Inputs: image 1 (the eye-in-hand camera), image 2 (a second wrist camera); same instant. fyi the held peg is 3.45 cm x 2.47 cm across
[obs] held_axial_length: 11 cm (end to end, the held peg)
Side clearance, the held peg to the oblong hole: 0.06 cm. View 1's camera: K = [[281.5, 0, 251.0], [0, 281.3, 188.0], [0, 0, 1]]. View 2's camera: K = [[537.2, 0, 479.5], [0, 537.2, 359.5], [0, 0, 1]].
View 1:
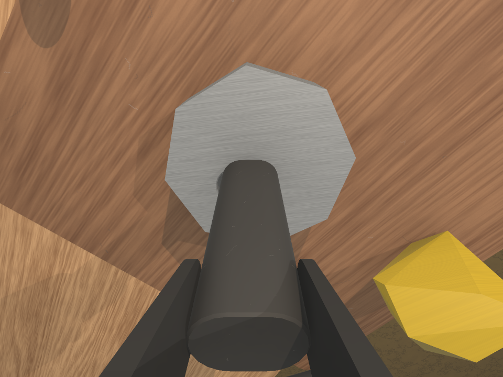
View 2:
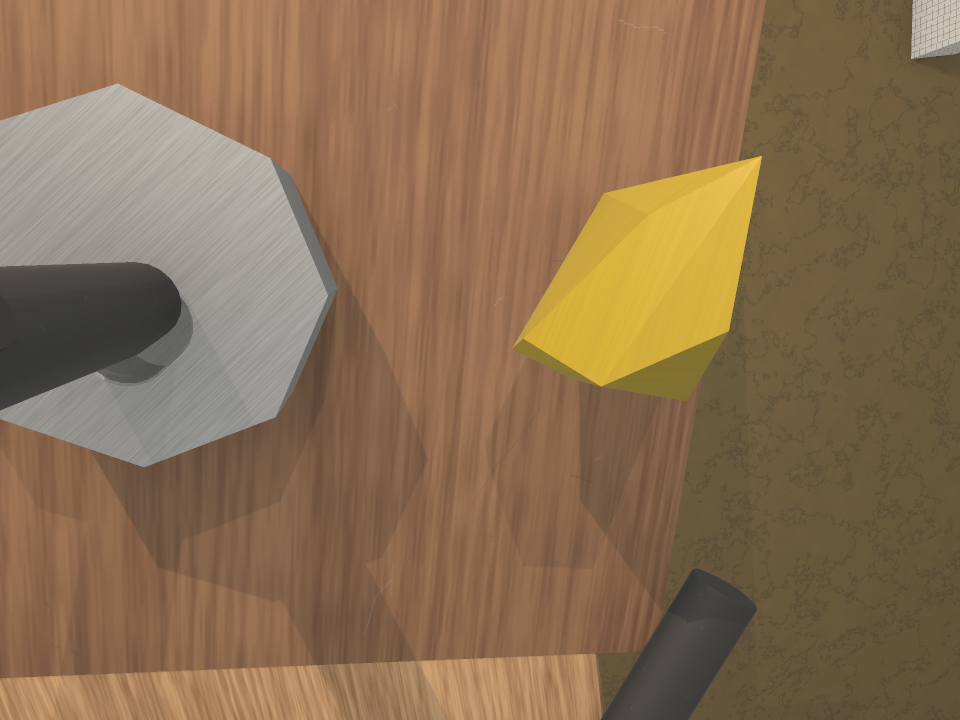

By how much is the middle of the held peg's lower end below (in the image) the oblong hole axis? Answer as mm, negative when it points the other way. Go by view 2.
-7.5
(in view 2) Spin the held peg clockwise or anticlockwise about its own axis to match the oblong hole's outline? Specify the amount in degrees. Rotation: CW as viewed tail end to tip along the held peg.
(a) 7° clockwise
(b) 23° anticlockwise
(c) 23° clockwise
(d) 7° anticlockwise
d
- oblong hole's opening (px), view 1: (244, 186)
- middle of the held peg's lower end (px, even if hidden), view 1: (250, 178)
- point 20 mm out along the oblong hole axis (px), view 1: (243, 201)
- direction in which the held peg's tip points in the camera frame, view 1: [0.00, -0.45, 0.89]
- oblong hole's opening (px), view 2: (135, 334)
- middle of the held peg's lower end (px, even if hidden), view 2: (126, 311)
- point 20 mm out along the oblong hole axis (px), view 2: (104, 344)
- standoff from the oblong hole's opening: 2.1 mm
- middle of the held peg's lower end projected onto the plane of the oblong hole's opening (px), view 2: (129, 310)
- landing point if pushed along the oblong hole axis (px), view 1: (250, 176)
